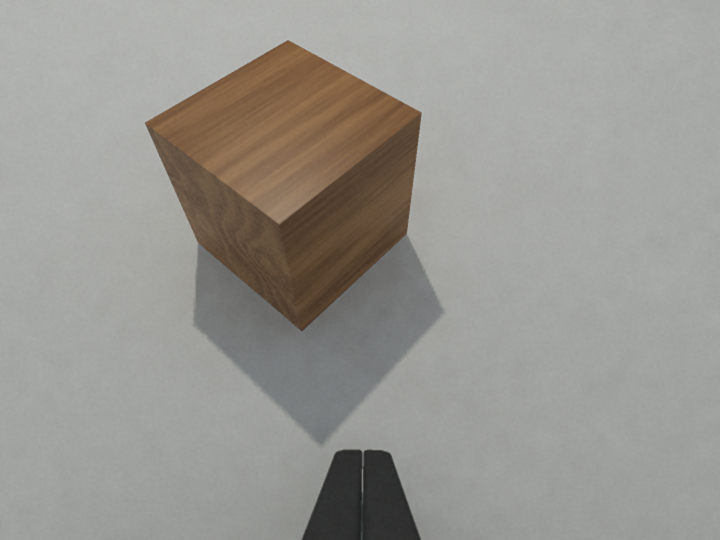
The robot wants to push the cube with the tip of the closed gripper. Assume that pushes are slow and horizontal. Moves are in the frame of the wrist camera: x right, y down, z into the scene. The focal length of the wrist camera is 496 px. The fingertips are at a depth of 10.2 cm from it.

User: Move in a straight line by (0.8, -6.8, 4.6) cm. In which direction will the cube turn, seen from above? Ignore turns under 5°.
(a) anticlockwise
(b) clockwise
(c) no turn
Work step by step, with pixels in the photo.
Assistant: The push goes from (362, 460) to (387, 174).
In the photo, it goes mostly up.
The center of mass is at (295, 186). Projected to the push's height, it's at (300, 222).
The push's line passes right of the center of mass.
Pushing up, right of the center of mass, turns it counterclockwise.
Answer: a
